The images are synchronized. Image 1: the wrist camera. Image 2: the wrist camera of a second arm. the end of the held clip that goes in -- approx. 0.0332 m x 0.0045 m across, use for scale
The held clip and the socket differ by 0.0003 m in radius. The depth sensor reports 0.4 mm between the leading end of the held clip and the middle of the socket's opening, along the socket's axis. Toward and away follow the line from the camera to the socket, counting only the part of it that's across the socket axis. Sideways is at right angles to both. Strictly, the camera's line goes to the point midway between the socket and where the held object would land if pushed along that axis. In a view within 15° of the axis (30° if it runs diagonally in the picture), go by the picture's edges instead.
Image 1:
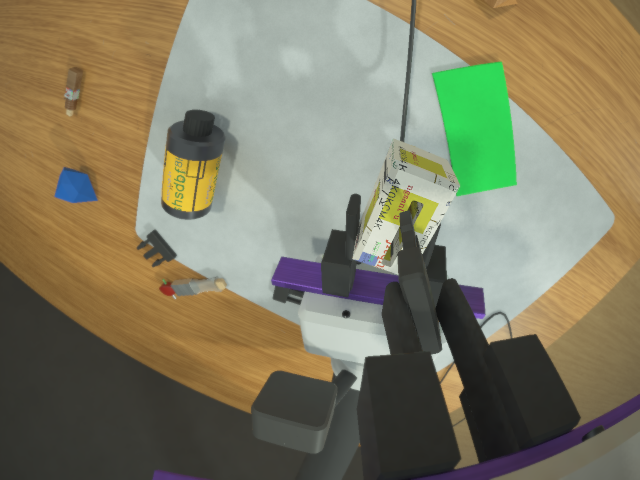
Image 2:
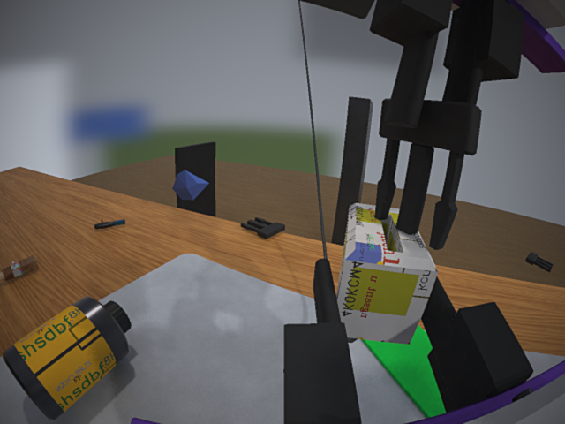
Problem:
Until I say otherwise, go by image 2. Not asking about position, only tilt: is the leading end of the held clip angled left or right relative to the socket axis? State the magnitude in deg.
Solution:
left, 1°
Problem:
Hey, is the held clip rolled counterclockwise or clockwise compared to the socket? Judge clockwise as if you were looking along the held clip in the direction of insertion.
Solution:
counterclockwise
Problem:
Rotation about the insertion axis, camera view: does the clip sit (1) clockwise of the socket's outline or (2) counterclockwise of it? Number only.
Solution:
2
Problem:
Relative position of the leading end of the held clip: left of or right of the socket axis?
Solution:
right
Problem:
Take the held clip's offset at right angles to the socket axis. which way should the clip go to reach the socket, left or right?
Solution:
left
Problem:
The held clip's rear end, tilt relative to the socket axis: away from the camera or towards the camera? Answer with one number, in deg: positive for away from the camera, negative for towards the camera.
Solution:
2
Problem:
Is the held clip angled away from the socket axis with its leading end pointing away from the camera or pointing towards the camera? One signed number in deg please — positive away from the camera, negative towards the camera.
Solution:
-2
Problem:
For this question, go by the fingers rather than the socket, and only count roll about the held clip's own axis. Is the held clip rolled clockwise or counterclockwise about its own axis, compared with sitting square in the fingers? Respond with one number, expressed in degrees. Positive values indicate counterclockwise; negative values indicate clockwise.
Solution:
22
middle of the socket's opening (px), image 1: [401, 235]
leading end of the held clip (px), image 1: [413, 242]
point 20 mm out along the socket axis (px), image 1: [402, 266]
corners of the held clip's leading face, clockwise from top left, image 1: [398, 212], [409, 209], [426, 268], [416, 270]
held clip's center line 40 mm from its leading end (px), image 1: [422, 312]
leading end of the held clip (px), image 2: [406, 231]
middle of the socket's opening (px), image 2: [389, 229]
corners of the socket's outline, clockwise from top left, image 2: [379, 212], [391, 214], [404, 252], [387, 250]
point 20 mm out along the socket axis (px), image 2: [399, 172]
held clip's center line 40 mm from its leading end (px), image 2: [426, 112]
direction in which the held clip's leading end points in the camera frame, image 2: [-0.08, 0.95, 0.32]
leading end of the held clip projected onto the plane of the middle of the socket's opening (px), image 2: [406, 232]
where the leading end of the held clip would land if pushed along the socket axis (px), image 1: [413, 241]
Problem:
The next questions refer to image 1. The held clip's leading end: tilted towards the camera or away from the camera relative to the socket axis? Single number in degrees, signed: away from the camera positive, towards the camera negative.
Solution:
1
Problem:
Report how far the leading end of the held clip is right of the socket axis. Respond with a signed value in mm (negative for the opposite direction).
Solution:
4.9
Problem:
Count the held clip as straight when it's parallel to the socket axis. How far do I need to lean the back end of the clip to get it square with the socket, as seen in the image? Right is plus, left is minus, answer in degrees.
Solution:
-2°
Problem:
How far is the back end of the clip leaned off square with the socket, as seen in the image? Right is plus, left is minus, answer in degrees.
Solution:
2°
